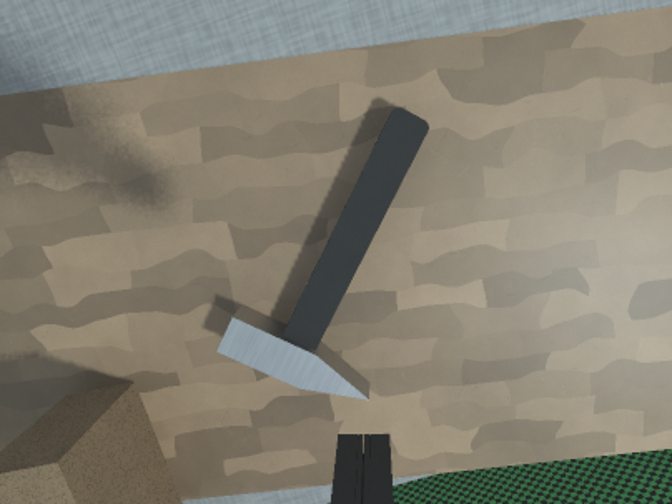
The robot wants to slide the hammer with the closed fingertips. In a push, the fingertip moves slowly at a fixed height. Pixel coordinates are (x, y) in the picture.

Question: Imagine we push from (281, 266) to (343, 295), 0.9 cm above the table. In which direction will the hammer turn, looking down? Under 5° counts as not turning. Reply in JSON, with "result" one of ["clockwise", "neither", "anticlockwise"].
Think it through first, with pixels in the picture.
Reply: In the picture, it goes mostly right.
The center of mass is at (293, 342).
The push's line passes above the center of mass.
Pushing right, above the center of mass, turns it clockwise.
Answer: {"result": "clockwise"}
